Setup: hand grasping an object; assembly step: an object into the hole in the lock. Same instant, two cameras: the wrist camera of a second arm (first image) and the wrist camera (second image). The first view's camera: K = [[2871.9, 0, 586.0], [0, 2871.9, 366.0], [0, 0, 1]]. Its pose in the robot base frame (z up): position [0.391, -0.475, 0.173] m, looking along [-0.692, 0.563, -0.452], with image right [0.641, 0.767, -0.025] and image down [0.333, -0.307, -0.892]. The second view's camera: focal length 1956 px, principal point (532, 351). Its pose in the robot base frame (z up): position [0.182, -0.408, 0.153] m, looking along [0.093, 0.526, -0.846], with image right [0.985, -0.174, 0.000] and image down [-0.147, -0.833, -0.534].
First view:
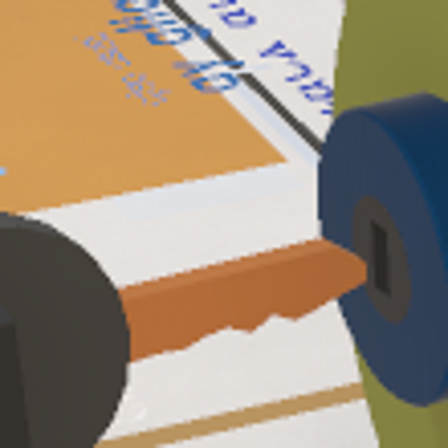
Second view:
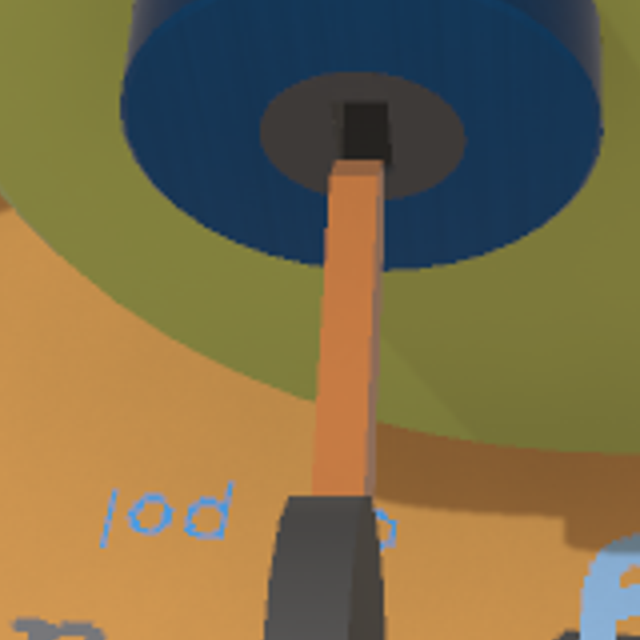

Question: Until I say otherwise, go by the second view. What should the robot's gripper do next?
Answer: It's lined up and straight, so guide it straight in.
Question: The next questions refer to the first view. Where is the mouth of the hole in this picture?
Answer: (381, 259)
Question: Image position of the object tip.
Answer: (359, 266)
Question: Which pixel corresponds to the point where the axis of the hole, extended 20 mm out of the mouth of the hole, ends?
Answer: (187, 308)
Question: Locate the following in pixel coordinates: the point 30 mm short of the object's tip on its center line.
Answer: (63, 342)
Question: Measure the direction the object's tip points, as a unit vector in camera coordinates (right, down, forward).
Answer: [0.86, -0.24, 0.44]
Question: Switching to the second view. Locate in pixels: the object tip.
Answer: (360, 170)
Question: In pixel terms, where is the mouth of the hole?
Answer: (362, 138)
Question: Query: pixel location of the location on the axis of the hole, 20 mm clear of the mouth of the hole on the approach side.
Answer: (346, 421)
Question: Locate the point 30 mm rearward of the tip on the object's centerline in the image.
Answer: (337, 624)
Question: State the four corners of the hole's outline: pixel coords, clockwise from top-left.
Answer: (330, 101), (386, 100), (394, 174), (340, 174)
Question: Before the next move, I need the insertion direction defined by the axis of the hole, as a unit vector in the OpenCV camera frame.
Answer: [0.00, -0.85, 0.53]
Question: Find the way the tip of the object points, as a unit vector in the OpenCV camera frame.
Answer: [-0.01, -0.84, 0.54]
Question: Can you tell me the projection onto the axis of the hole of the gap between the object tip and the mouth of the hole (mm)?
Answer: 2.3 mm
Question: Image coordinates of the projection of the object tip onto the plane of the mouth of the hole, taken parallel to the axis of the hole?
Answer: (361, 140)
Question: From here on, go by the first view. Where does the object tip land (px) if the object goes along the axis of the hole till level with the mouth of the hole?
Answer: (380, 261)
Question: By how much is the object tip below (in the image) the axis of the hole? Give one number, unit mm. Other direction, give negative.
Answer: 0.2
